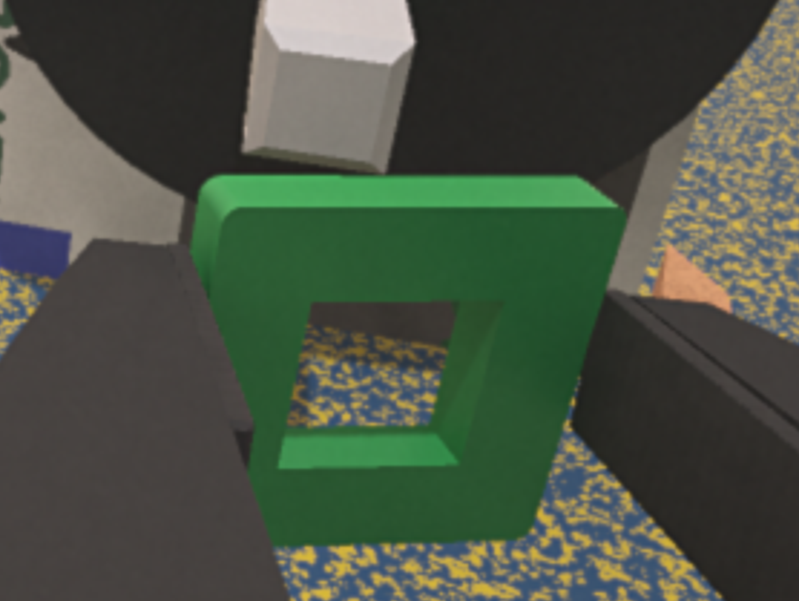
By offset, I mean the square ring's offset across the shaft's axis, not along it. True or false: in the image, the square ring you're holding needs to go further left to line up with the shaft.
True
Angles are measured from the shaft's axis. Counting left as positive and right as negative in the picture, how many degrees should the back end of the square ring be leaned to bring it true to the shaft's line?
21.0°
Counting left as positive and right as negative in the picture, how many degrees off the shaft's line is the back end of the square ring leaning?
-21.0°
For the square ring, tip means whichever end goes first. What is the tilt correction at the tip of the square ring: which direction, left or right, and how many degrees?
Right, 21.0°
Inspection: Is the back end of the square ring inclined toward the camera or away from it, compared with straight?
The back end is inclined 4.0° away from the camera.
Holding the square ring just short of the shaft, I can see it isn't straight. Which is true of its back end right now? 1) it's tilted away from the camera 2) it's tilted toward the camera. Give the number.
1
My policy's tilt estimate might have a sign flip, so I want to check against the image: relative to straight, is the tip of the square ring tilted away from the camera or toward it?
The tip is tilted toward the camera.
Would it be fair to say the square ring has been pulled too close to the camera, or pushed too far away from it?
pushed
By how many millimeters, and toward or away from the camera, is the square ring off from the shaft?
10 mm away from the camera.
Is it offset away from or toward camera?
Away
